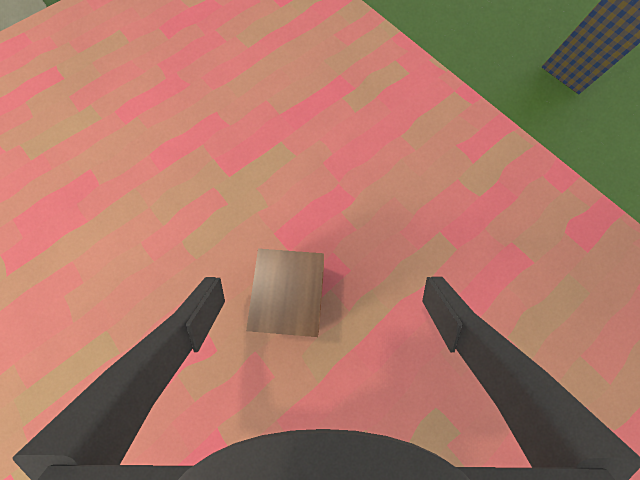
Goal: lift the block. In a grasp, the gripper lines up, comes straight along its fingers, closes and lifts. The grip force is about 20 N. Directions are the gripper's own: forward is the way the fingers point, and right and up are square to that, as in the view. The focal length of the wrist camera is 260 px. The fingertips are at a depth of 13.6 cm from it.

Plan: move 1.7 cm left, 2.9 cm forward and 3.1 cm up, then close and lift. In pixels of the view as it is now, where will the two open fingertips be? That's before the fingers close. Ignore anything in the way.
(202, 214) and (385, 213)

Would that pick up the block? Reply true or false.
false

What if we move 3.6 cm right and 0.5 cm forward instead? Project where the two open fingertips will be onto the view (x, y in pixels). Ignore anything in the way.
(293, 284) and (489, 283)

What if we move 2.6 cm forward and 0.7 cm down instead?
(239, 274) and (407, 274)

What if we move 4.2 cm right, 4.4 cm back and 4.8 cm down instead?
(299, 437) and (537, 438)

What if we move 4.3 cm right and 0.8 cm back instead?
(303, 299) and (517, 298)

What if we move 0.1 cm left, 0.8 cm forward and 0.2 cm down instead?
(226, 285) and (416, 284)
